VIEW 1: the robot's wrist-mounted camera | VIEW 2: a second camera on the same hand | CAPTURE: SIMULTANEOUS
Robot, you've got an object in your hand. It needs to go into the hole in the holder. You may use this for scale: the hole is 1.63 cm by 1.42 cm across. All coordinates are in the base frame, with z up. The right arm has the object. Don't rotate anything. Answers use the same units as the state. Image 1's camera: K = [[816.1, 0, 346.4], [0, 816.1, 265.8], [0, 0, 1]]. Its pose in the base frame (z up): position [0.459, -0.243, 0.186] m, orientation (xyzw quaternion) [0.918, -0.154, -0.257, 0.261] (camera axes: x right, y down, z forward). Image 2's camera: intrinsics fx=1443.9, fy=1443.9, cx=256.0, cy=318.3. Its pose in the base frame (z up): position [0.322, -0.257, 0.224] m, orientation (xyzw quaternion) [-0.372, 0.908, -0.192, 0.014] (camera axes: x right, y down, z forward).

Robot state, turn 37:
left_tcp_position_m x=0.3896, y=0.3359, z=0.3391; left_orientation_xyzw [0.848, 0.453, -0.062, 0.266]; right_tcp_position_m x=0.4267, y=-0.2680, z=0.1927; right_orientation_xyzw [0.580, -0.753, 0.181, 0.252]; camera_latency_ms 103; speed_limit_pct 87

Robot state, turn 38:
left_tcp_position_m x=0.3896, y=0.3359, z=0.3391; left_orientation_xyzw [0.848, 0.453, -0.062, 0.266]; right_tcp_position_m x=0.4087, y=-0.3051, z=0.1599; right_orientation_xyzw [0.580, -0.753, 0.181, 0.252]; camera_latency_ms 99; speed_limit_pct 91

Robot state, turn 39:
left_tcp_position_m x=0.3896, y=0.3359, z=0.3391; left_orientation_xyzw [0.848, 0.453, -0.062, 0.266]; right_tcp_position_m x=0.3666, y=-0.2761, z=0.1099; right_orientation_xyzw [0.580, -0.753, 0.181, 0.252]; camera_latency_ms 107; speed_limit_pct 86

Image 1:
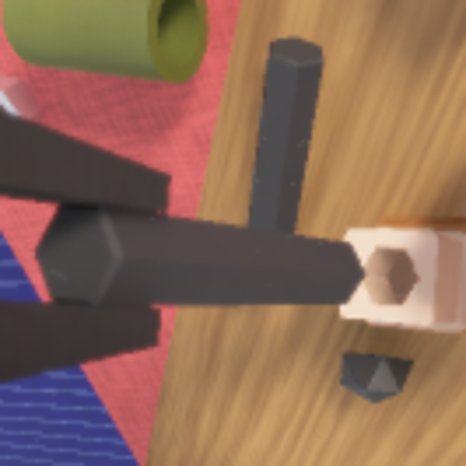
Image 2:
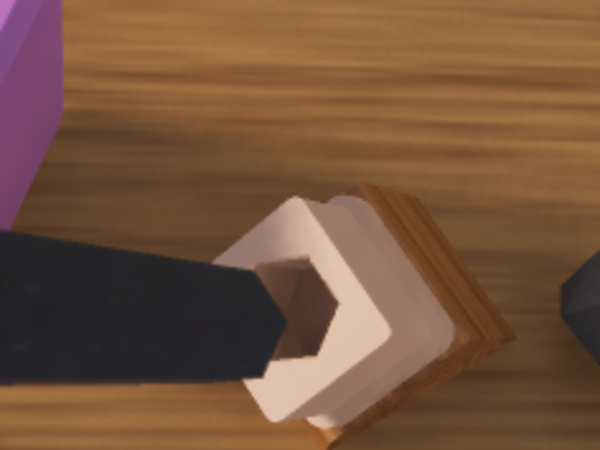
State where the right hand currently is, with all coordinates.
x=0.3666, y=-0.2761, z=0.1099
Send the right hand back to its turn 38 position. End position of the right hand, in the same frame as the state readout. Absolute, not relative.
x=0.4087, y=-0.3051, z=0.1599
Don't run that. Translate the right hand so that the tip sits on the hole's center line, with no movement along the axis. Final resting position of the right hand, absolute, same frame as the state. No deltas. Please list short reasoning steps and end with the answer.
Now at x=0.3666, y=-0.2761, z=0.1099
Move by x=0.0034, y=-0.0007, z=-0.0001
x: 0.3666 + 0.0034 = 0.3700
y: -0.2761 - 0.0007 = -0.2768
z: 0.1099 - 0.0001 = 0.1098
=> x=0.3700, y=-0.2768, z=0.1098
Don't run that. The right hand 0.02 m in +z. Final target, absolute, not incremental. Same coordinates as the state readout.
x=0.3666, y=-0.2761, z=0.1299
